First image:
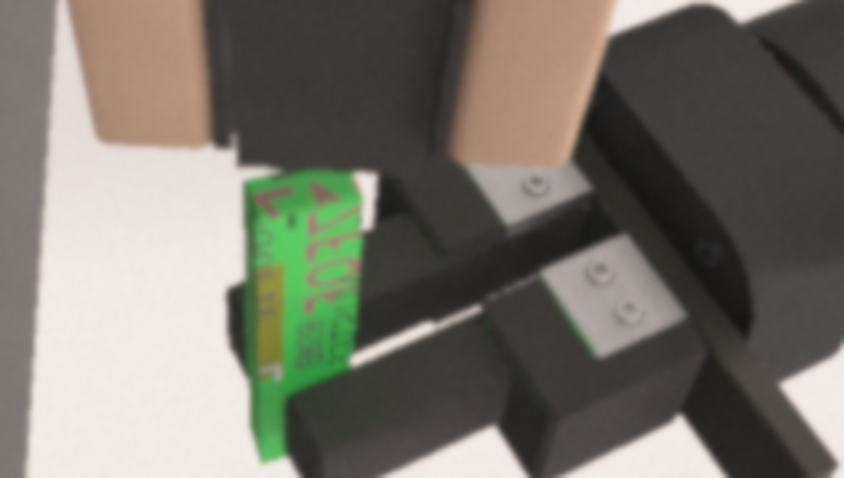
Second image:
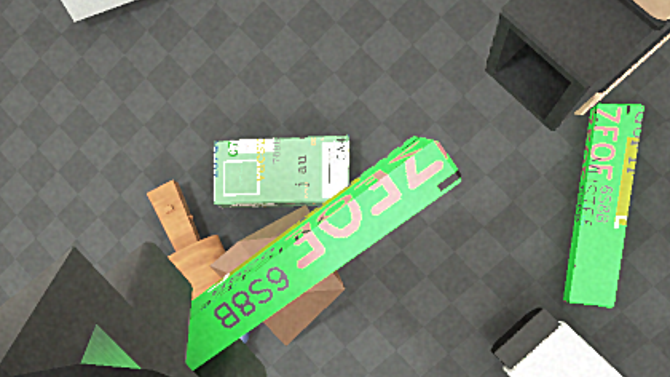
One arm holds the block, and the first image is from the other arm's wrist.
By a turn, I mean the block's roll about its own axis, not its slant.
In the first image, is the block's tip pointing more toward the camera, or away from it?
toward

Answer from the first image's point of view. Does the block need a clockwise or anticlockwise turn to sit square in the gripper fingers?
anticlockwise

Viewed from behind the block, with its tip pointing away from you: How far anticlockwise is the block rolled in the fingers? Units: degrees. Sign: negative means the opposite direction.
+9

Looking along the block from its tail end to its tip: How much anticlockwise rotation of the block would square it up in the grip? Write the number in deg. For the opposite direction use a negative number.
-9

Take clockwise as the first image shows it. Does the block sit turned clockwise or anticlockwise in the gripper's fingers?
clockwise
